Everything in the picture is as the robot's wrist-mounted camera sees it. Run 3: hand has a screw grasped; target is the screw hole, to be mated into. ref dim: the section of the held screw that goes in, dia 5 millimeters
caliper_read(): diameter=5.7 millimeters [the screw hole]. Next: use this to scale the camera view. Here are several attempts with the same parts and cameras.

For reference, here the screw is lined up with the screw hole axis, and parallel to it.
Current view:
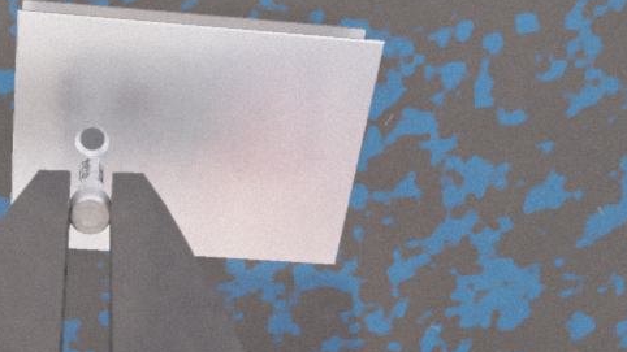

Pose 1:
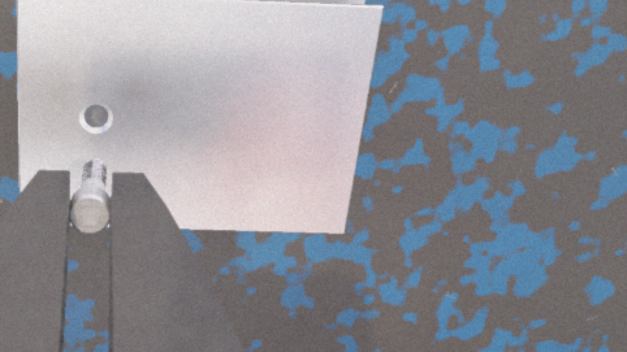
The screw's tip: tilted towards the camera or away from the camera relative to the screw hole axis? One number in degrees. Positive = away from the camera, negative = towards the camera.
1
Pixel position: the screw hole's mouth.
[96, 117]

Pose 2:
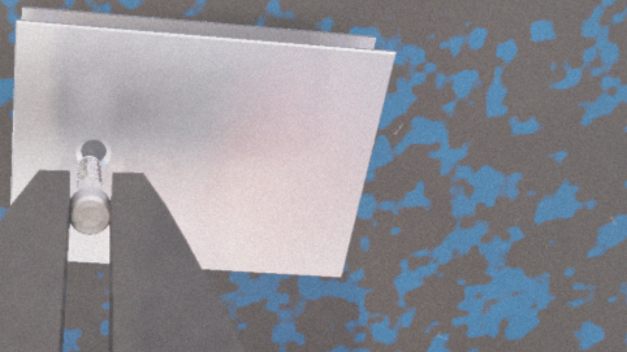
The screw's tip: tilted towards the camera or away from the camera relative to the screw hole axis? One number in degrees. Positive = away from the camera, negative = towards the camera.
1
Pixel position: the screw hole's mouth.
[93, 153]
